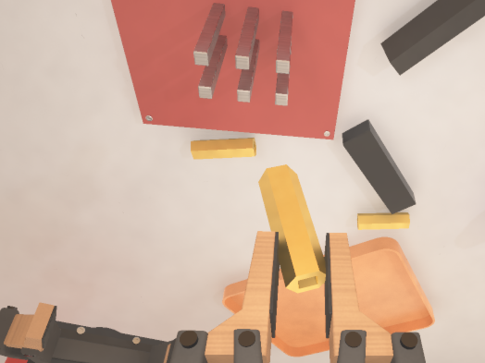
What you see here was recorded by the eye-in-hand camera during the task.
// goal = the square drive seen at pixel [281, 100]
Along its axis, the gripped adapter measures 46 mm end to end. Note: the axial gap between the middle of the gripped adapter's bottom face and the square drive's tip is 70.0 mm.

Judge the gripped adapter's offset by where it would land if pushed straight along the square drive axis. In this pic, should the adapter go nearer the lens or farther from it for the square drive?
Farther

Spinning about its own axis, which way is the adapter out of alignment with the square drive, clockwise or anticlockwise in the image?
It's out anticlockwise.

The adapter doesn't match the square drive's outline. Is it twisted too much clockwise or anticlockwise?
anticlockwise

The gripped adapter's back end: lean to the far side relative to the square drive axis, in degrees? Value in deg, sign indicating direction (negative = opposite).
8

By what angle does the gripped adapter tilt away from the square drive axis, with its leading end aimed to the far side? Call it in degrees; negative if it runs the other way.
-8

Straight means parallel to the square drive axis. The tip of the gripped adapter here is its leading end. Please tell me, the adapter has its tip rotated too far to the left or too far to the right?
Too far to the left.

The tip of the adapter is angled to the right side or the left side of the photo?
It is angled to the left side.
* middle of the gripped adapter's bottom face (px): [277, 177]
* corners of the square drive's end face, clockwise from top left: [276, 94], [286, 95], [286, 105], [275, 104]
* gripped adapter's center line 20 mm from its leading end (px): [289, 218]
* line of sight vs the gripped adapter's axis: 50 deg
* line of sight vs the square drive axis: 30 deg
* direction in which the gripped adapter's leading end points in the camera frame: [-0.27, -0.84, 0.47]
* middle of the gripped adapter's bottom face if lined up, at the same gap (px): [273, 192]
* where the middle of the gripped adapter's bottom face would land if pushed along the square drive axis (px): [285, 85]
